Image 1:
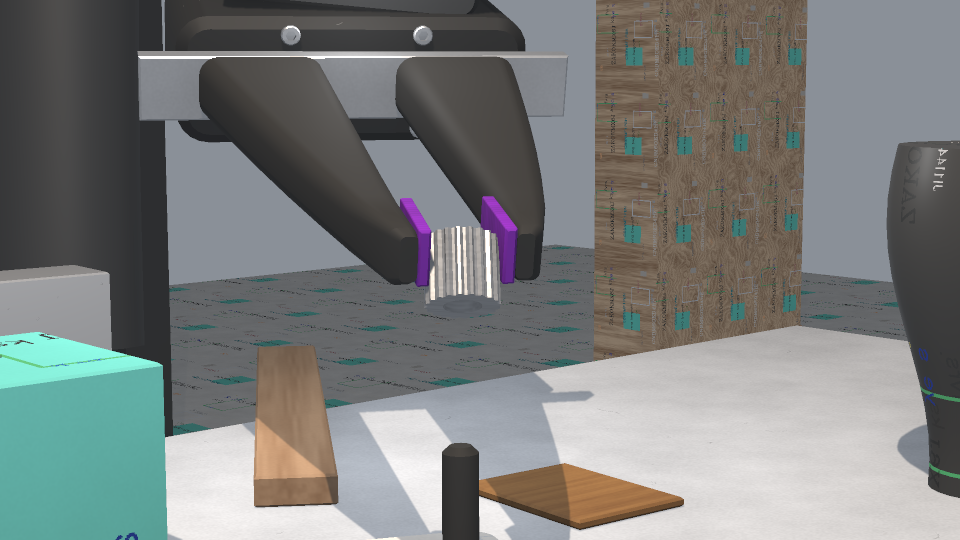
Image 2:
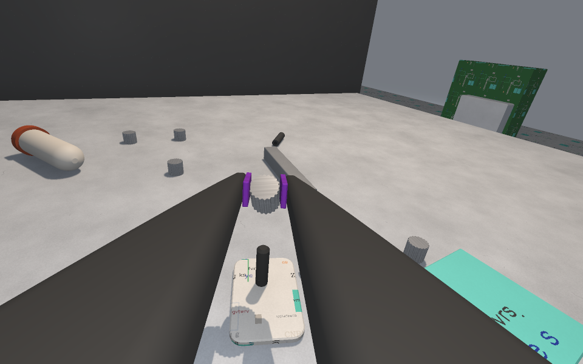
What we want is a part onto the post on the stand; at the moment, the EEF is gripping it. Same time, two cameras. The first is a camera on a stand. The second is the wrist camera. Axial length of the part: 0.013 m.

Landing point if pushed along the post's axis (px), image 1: (463, 448)
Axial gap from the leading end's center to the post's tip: 26.9 mm
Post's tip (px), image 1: (460, 445)
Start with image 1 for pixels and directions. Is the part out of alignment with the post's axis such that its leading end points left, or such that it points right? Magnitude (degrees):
1° right
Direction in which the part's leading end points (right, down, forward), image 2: [-0.03, 0.58, 0.81]
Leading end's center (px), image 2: (265, 201)
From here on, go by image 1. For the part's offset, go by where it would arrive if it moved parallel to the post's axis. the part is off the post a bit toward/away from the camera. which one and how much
toward, 2.7 mm
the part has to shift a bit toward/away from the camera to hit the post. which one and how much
away, 2.7 mm
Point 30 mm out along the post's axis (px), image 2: (265, 199)
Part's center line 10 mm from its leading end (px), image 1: (461, 255)
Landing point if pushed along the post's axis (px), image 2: (263, 244)
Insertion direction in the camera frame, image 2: [-0.09, 0.89, 0.46]
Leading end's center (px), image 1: (462, 306)
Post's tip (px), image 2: (263, 247)
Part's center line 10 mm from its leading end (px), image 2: (264, 190)
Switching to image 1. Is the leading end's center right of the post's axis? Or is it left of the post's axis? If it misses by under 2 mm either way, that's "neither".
neither
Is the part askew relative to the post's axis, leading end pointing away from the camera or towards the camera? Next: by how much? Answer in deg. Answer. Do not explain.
27° towards
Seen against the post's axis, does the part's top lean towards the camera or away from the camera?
Away
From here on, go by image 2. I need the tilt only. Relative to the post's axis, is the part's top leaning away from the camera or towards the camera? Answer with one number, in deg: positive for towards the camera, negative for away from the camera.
27
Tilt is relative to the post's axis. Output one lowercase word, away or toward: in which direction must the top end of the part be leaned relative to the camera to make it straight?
away
